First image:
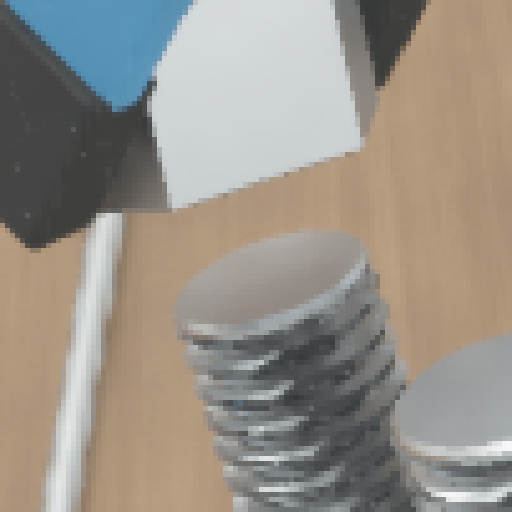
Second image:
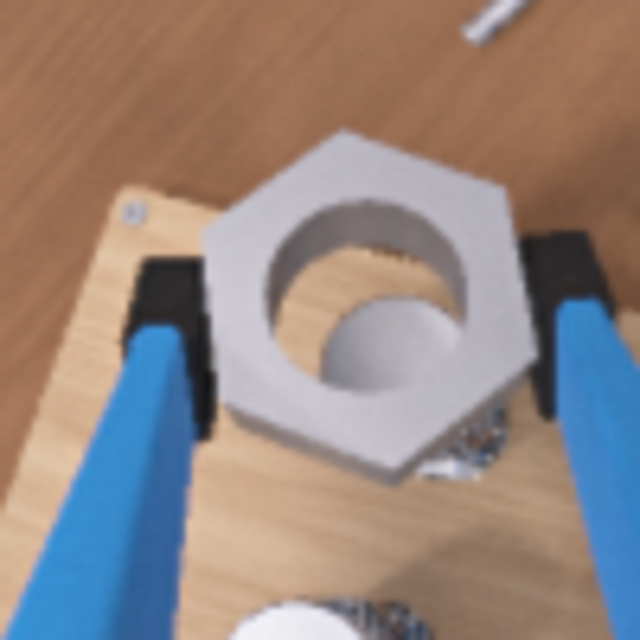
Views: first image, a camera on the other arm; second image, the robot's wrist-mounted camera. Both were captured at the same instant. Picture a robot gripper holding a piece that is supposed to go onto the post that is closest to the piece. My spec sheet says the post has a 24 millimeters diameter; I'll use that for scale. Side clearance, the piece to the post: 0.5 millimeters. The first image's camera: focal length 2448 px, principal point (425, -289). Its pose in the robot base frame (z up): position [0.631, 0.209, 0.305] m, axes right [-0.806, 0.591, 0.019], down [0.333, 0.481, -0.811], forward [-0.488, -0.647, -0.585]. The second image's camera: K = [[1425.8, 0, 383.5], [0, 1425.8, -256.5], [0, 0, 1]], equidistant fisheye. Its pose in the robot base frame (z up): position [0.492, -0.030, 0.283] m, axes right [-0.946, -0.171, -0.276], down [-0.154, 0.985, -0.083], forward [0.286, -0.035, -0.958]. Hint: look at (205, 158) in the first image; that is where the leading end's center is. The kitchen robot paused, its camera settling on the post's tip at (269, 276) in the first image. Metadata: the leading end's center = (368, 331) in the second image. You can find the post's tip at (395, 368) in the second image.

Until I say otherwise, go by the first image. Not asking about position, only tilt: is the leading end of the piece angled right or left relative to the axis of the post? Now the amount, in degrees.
5 deg left
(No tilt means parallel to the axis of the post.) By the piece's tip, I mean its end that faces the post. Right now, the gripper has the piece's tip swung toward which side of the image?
Left
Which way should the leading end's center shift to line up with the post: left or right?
right
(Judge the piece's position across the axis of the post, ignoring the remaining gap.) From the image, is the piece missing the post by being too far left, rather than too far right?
Yes
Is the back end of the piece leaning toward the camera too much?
No
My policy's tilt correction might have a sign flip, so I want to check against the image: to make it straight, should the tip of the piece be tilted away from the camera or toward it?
The tip should be tilted away from the camera.
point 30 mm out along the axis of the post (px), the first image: (191, 32)
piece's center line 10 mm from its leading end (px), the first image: (186, 72)
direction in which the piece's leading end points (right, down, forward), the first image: [0.21, 0.98, 0.05]
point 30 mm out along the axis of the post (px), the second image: (359, 331)
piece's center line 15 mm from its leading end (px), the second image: (366, 305)
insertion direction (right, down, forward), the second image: [0.16, 0.56, 0.82]
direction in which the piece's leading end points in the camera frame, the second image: [0.01, 0.60, 0.80]
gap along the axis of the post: 15 mm
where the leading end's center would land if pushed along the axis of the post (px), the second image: (386, 350)
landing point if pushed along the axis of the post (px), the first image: (244, 280)
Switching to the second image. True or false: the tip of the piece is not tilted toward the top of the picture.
True
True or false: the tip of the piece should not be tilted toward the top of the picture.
False
